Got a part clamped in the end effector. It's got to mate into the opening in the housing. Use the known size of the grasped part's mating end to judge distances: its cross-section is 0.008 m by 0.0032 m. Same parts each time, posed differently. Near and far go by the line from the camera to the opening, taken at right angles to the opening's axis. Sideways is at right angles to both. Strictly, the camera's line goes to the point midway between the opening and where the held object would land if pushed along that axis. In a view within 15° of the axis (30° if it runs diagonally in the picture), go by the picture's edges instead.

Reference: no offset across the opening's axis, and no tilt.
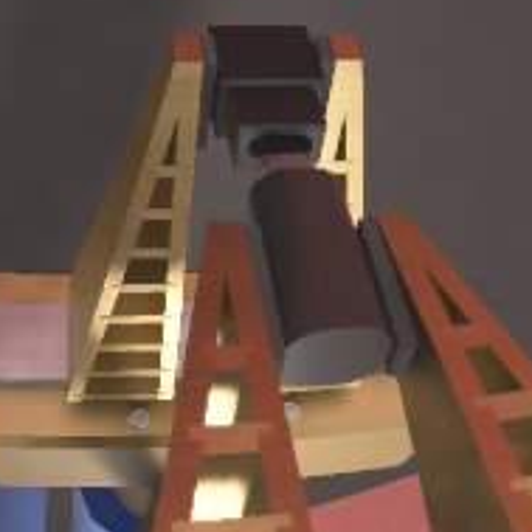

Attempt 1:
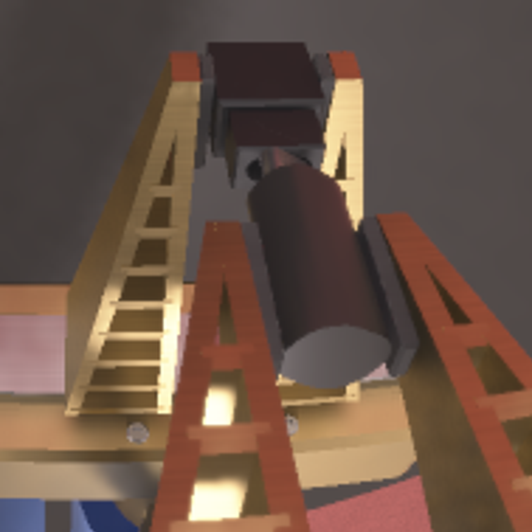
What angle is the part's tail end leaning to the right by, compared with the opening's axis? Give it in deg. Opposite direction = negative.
0

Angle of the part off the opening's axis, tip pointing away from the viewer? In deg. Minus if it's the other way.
0

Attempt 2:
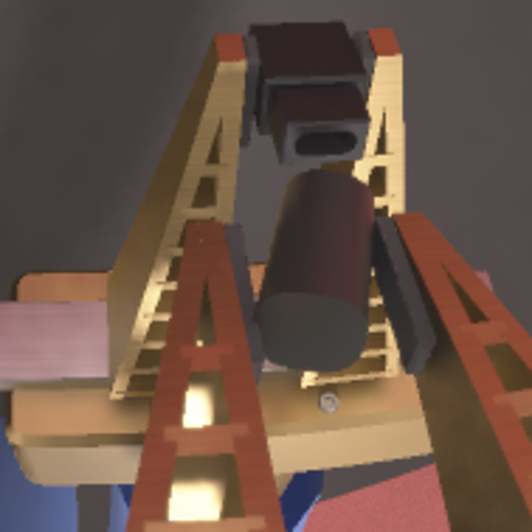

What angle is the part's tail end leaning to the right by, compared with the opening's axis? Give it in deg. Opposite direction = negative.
-12

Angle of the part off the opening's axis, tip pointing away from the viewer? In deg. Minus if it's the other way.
18
